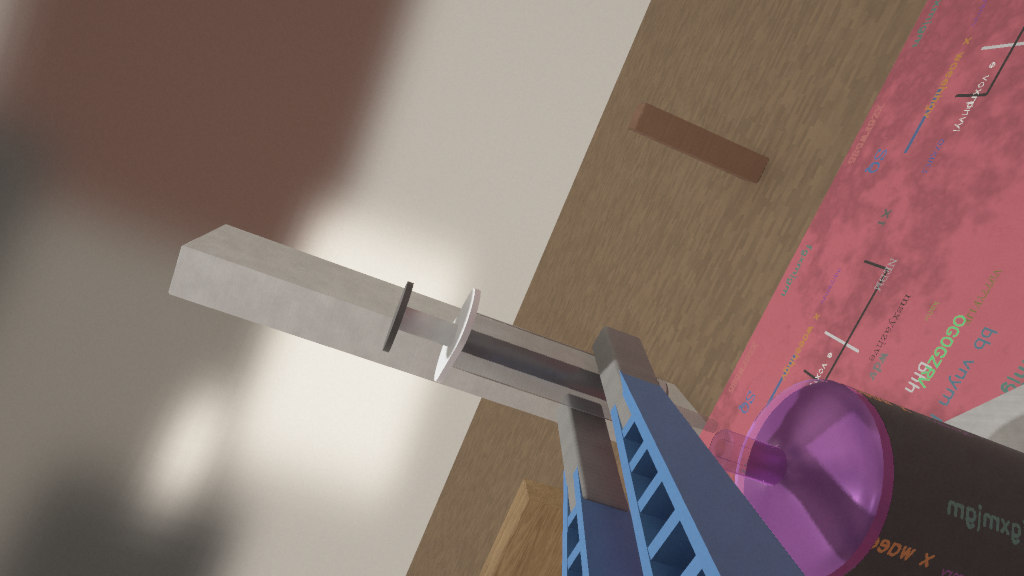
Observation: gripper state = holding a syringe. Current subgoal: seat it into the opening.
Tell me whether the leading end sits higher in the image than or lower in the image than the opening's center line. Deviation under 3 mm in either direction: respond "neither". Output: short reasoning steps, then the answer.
Leading end at (714,426), opening at (719,447)
Gap along the axis ≈ 0.9 mm
Pushed straight in, it lands at (716,427)
Its miss has a component of 18.3 px up in the image
Scale that way ≈ 3.8 px/mm
Offset = 18.3 / 3.8 = 4.8 mm
=> Higher

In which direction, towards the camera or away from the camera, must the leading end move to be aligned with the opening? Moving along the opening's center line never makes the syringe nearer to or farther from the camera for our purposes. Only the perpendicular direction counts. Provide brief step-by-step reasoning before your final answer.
Leading end at (714,426), opening at (719,447)
Gap along the axis ≈ 0.9 mm
Pushed straight in, it lands at (716,427)
Its miss has a component of 8.6 px away from the camera
Scale that way ≈ 2.17 px/mm
Offset = 8.6 / 2.17 = 4.0 mm
=> Towards

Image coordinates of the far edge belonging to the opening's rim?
(714,446)

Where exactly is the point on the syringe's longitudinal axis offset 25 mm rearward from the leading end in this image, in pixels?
(631,397)

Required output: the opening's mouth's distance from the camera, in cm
17.6 cm

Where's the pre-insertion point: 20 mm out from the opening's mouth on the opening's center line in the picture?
(652,425)

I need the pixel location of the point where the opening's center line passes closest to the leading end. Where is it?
(716,446)
